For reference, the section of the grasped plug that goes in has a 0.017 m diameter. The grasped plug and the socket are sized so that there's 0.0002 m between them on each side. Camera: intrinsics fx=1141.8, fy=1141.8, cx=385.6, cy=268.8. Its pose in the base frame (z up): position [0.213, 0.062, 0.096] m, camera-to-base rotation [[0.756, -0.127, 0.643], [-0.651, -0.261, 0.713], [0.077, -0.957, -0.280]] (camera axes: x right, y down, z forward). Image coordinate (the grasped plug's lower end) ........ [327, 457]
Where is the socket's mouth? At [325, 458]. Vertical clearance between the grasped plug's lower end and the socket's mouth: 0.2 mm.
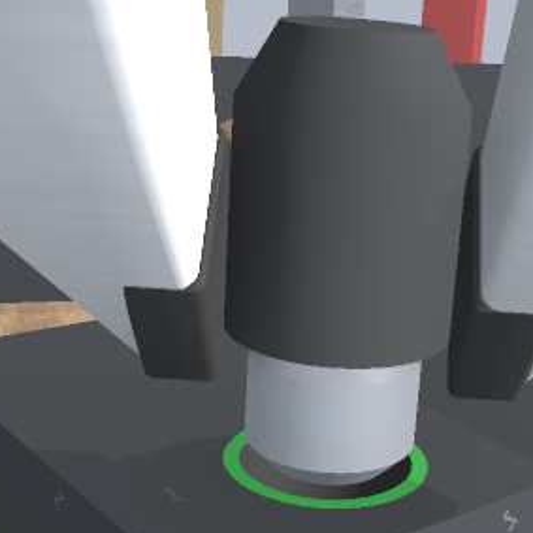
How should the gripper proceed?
It's lined up and straight, so slide it straight in.
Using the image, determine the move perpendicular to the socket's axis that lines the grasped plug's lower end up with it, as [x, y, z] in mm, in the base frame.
[-0.1, 0.2, 0.0]
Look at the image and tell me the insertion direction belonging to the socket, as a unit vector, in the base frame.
[0.00, 0.00, -1.00]
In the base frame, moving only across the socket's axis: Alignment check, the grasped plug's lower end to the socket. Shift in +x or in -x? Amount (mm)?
-x, 0.1 mm
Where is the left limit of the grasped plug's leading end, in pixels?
[269, 453]
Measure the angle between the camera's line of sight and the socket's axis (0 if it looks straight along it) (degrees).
64°
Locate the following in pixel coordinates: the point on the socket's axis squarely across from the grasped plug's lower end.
[326, 457]
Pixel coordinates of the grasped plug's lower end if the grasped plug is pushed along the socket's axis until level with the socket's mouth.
[327, 459]
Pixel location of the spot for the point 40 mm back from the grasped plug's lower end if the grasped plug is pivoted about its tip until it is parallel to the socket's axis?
[355, 58]
